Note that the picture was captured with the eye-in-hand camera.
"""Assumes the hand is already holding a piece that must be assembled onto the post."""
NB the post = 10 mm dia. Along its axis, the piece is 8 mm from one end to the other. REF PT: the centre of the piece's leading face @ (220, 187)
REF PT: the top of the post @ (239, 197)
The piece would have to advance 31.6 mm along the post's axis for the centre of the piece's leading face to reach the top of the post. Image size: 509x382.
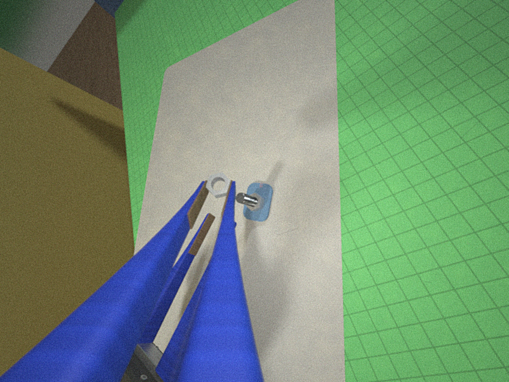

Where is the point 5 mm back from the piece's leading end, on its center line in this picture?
(219, 185)
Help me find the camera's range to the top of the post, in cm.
18.1 cm
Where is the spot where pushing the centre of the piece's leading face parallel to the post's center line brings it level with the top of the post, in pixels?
(242, 194)
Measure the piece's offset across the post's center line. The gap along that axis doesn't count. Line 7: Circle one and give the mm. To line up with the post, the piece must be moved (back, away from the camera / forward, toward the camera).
Back, away from the camera, 1.8 mm
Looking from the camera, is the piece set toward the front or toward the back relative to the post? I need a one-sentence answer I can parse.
It is set toward the front.
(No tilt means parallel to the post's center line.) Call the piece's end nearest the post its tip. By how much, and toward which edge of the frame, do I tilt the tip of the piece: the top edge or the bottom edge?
12° toward the top edge
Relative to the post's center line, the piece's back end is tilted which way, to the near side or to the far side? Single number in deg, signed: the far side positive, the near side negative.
-26
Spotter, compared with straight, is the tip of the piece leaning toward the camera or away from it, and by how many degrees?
Away from the camera, 26°
